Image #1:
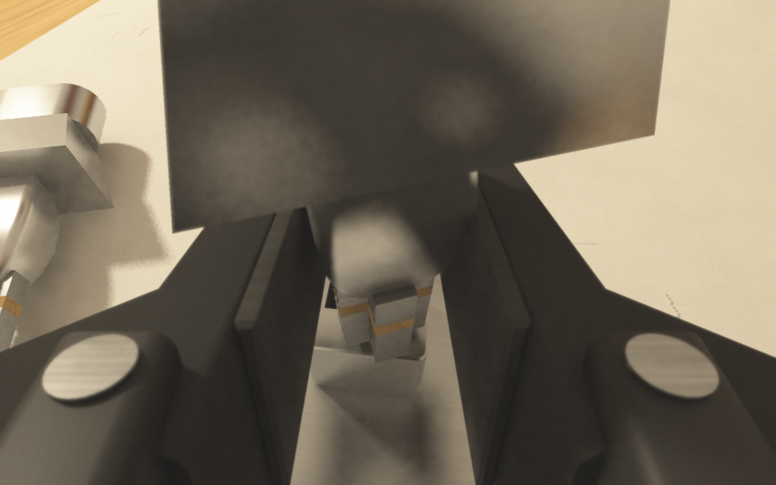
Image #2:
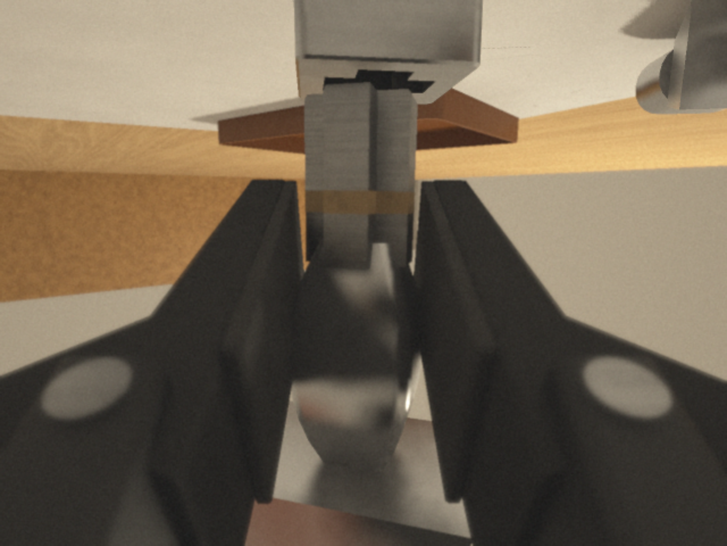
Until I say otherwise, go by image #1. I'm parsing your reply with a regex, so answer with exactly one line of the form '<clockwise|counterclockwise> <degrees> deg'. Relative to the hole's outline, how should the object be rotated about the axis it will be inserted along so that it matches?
clockwise 22.2 deg
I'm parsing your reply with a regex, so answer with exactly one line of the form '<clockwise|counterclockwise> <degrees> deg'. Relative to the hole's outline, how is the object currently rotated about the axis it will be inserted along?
counterclockwise 22.2 deg
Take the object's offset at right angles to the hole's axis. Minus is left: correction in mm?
-2 mm
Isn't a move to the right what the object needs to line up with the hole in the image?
No
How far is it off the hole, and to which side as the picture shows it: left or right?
2 mm to the right
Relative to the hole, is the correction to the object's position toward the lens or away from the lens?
Away from the lens
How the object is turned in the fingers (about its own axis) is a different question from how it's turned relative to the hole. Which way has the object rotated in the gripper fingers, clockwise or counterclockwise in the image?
Counterclockwise
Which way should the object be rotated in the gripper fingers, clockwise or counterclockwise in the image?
Clockwise
